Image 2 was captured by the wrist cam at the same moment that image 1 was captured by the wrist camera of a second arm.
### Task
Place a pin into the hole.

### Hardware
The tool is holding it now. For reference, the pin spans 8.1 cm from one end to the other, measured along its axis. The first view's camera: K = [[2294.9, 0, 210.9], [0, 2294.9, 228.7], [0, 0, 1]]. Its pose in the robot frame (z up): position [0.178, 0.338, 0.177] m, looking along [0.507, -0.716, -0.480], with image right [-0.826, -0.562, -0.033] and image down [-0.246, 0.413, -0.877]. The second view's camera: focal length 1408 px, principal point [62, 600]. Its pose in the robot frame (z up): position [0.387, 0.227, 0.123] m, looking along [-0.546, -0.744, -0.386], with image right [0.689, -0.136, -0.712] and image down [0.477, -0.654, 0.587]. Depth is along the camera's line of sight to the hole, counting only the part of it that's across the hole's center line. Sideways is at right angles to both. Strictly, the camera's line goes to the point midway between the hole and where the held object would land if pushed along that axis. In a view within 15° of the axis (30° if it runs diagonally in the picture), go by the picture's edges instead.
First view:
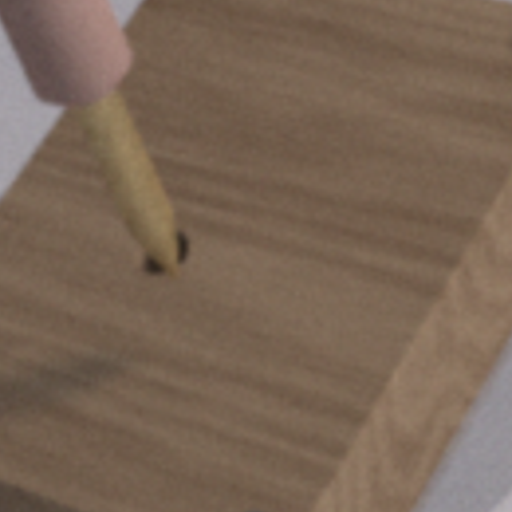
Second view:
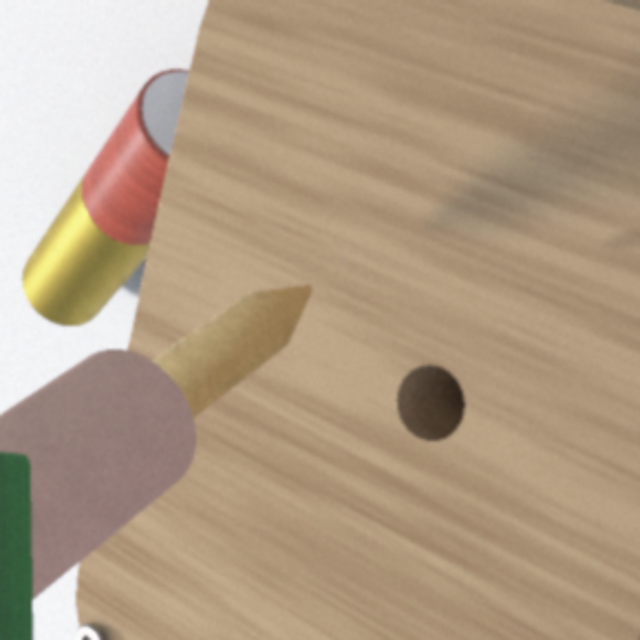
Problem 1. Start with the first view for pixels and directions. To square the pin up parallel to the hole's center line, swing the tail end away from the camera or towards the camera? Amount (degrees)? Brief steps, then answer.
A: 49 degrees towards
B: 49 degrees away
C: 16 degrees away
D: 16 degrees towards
If it were straight, the pin would be seen about 41° from end-on
It's seen about 57° from end-on
Its tail end leans 57 - 41 = 16° away from the camera, so its tip points towards the camera
Final answer: D

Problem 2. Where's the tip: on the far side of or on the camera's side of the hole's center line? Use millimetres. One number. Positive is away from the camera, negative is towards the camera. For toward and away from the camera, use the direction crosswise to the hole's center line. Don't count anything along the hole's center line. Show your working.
The first view: tip at [176, 278], hole at [162, 251]
The second view: tip at [308, 289], hole at [430, 403]
Let g be the gap along the axis, d the offset away from the first view's camera, and s the offset to the right in the first view
s ≈ 0.1 mm
In the first view it looks -3.6 mm out along the axis: 0.67 g + 0.74 d = -3.6
In the second view it looks -13.0 mm across the axis (down is positive): 0.97 d + 0.23 s = -13.0
Solving: g = 9.5 mm, d = -13.4 mm
Final answer: -13.4

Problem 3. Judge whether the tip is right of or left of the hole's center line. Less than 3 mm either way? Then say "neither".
neither

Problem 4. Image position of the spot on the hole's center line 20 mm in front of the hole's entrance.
[113, 150]

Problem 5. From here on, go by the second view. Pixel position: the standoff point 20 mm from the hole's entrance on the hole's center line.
[306, 438]

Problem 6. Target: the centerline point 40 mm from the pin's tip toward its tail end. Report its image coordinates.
[56, 475]

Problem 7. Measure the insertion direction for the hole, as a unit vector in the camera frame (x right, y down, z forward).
[0.70, -0.25, 0.67]

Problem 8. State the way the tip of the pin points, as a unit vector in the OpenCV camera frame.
[0.57, -0.48, 0.66]

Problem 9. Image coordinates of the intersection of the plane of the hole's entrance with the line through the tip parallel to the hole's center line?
[366, 279]

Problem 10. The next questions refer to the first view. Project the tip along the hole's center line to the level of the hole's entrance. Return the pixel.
[198, 324]

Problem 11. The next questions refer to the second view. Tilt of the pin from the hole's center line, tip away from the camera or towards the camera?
away

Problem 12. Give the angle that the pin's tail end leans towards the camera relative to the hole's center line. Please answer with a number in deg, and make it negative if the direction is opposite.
4
